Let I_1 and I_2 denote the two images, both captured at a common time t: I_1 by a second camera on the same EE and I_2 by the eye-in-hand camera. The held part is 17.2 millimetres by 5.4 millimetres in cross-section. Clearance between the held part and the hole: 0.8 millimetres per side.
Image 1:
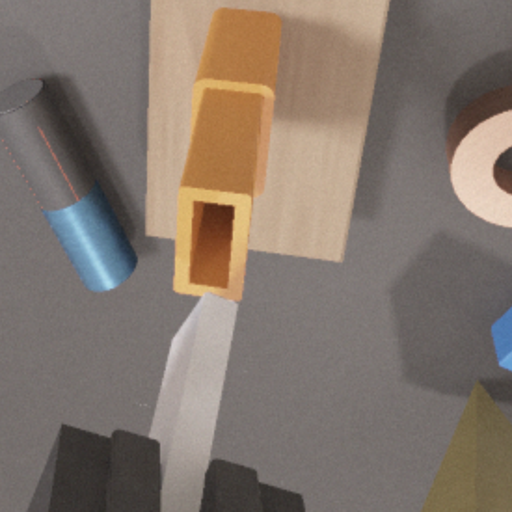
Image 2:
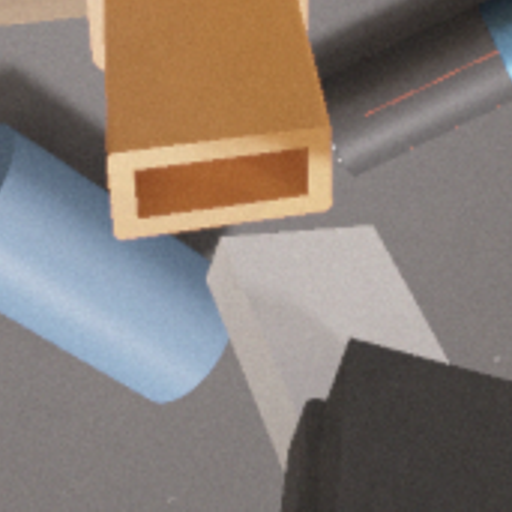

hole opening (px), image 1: [211, 246]
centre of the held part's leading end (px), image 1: [204, 318]
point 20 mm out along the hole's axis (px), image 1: [195, 336]
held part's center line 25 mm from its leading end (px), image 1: [171, 473]
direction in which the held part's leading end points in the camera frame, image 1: [0.23, -0.66, 0.72]
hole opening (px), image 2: [223, 183]
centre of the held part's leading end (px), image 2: [288, 245]
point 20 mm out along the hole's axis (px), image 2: [242, 328]
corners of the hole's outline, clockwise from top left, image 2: [132, 169], [308, 146], [309, 195], [137, 219]
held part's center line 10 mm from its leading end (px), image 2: [325, 321]
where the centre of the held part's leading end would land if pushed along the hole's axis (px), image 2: [275, 171]
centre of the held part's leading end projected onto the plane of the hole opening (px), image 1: [212, 271]
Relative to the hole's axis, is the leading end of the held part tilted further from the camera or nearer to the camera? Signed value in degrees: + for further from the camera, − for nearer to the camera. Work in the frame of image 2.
-5
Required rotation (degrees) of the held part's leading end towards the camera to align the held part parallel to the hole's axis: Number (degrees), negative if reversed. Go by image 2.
-5
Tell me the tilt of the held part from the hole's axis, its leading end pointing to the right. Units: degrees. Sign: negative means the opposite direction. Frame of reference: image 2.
-12
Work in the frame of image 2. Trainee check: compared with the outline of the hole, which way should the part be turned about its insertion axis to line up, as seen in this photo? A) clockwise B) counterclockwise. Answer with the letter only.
B
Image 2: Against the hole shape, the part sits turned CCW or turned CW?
CW
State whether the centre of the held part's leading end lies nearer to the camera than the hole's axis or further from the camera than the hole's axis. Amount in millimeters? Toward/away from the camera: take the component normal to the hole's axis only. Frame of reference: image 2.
nearer, 0.1 mm
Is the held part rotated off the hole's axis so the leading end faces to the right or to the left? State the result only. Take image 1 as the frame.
right
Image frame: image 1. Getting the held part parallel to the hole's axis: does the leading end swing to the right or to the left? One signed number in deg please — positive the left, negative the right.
2
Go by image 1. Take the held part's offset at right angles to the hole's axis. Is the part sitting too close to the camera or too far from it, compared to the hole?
Too far
